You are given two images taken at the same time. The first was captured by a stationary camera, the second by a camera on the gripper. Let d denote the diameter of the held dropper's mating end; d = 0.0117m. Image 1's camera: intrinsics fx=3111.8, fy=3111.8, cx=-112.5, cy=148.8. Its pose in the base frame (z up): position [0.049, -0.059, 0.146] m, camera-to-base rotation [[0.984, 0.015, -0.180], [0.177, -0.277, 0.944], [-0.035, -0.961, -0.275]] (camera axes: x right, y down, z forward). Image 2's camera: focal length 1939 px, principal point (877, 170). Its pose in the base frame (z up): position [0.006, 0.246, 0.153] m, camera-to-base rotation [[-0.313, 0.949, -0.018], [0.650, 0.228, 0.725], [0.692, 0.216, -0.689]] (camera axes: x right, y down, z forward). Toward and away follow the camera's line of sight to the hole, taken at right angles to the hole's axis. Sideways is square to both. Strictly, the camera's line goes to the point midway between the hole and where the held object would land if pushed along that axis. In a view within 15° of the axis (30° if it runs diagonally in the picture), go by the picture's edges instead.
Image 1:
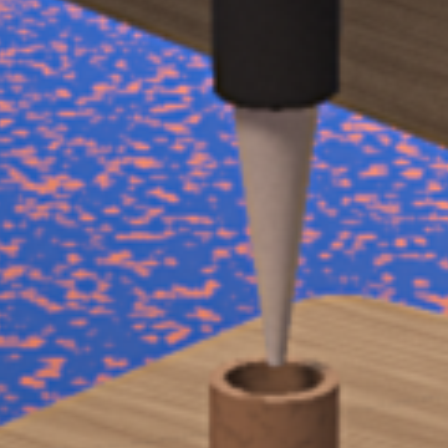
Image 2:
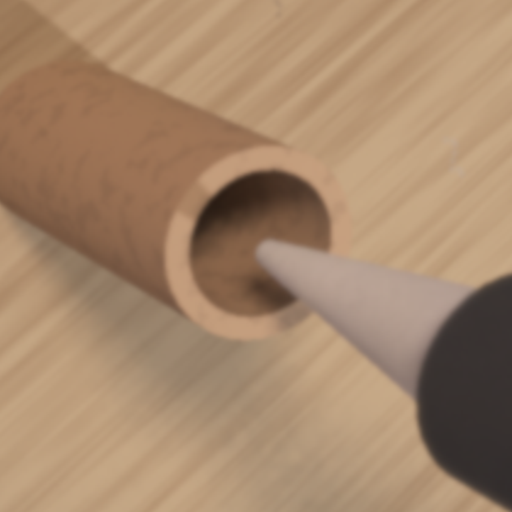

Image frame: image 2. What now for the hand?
It's lined up and straight, so push it straight in.
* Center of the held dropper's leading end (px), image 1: (276, 362)
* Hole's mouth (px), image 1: (273, 377)
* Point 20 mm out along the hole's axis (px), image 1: (273, 235)
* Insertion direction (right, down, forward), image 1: [0.04, 0.96, 0.28]
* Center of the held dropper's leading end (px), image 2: (268, 253)
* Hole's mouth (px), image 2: (262, 243)
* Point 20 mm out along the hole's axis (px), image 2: (380, 303)
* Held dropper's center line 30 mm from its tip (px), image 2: (456, 349)
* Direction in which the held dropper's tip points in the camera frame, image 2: [-0.69, -0.21, 0.69]
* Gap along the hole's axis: 2.3 mm
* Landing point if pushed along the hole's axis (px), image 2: (255, 246)
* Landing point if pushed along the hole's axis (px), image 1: (276, 378)
